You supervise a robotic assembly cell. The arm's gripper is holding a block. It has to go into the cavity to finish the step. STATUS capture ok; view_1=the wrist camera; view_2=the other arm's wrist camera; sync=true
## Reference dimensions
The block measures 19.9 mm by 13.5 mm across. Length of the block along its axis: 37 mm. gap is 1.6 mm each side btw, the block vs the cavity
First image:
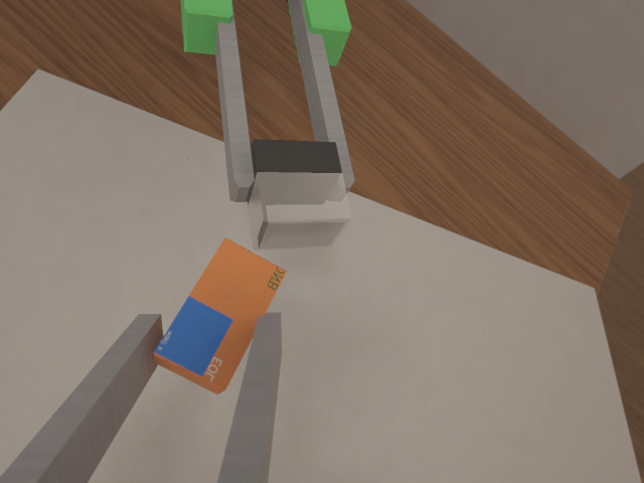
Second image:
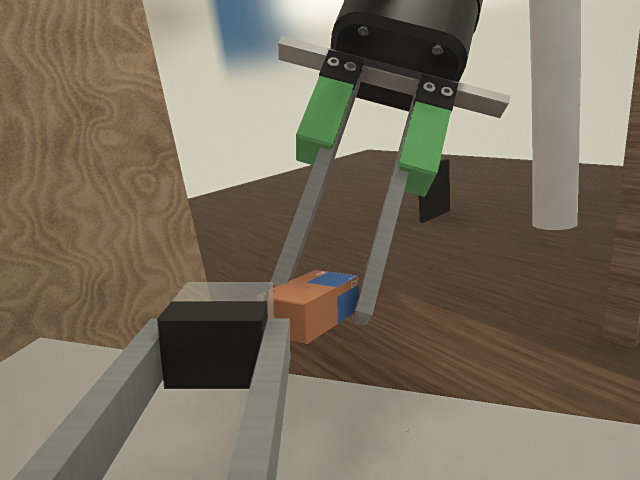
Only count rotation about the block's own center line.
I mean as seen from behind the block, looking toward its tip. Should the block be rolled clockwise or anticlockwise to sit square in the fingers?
Anticlockwise

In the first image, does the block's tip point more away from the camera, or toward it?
Away
